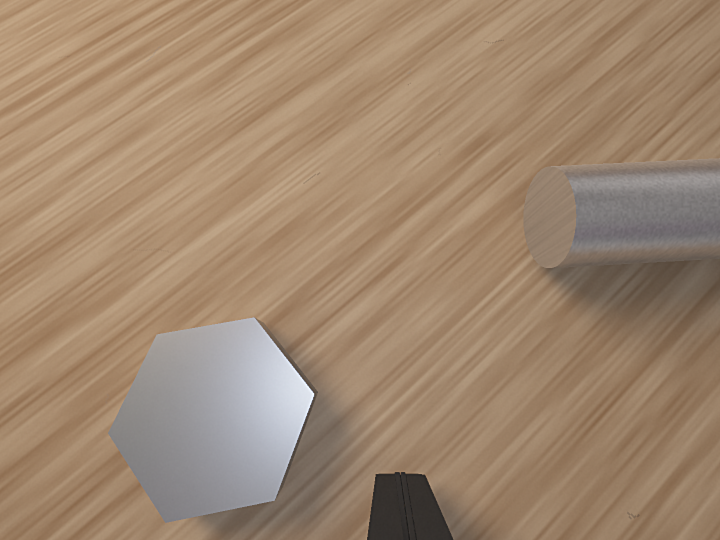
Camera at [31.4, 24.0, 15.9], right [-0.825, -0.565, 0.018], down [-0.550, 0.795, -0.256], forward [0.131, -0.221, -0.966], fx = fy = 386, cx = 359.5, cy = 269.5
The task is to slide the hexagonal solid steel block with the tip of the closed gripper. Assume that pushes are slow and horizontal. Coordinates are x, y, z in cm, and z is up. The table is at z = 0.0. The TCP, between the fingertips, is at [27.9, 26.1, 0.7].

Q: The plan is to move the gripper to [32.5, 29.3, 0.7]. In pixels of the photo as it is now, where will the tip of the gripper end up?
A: [240, 483]

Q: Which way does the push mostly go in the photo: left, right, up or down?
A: left

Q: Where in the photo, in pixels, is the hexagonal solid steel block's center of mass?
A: [220, 411]

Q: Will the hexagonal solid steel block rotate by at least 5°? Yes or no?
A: Yes
